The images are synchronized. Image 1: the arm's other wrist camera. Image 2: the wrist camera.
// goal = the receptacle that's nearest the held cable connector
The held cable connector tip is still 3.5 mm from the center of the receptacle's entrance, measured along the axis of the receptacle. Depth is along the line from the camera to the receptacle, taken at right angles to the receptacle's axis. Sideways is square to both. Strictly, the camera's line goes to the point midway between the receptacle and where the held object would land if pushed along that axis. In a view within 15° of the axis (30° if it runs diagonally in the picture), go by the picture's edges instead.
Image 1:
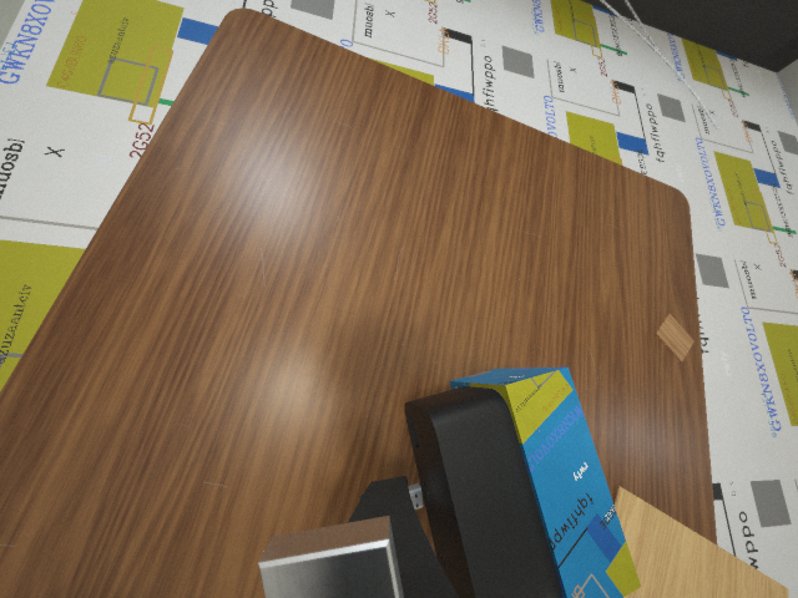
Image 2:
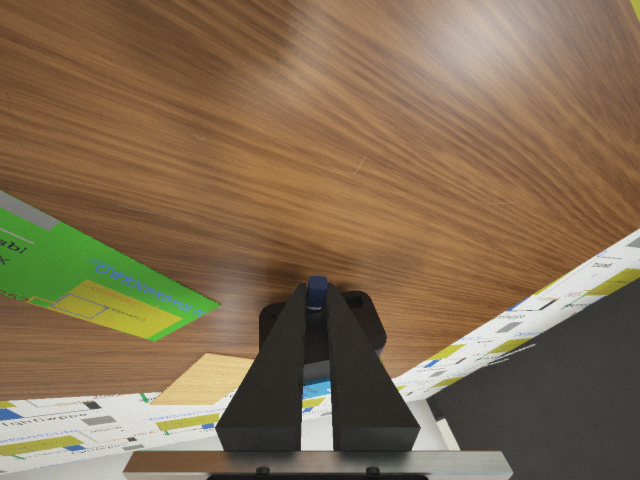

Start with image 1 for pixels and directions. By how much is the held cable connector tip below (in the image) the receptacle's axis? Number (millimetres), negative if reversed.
-0.4
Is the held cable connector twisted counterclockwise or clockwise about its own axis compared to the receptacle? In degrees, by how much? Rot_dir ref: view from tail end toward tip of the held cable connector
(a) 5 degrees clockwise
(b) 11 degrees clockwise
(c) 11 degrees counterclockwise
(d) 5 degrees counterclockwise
b
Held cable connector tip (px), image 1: x=420, y=495
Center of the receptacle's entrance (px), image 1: x=427, y=493
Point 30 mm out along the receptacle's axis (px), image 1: x=369, y=515
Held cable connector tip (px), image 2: x=314, y=305
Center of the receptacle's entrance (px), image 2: x=314, y=309
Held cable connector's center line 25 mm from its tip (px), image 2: x=317, y=286
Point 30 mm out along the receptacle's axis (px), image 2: x=314, y=284
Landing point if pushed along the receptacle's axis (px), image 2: x=314, y=308
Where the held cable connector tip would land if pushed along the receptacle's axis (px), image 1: x=426, y=492
